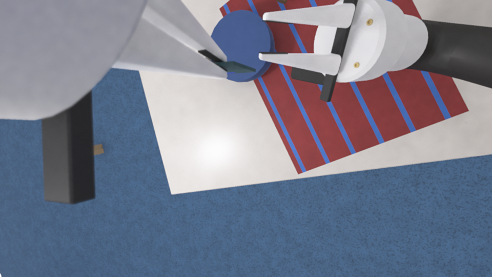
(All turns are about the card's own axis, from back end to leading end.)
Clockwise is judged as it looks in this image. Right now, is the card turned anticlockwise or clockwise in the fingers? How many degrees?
4° clockwise
